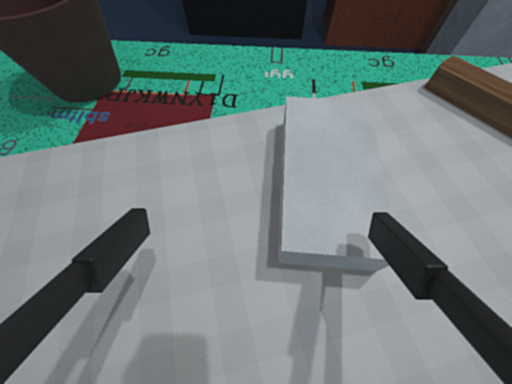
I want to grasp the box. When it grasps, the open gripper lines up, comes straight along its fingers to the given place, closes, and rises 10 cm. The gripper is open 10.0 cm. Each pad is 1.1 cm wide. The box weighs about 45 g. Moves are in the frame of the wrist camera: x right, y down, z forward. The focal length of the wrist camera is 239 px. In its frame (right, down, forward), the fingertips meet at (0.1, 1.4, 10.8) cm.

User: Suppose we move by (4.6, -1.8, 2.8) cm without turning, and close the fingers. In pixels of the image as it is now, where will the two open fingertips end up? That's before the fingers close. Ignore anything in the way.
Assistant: (251, 184) and (427, 187)

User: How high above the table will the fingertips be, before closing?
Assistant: 2.7 cm

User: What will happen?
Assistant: It's held firmly, and lifts cleanly.

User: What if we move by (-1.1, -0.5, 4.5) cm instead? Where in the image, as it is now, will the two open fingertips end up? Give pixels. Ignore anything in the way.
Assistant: (163, 205) and (318, 207)

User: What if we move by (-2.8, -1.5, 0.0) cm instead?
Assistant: (87, 187) and (307, 190)
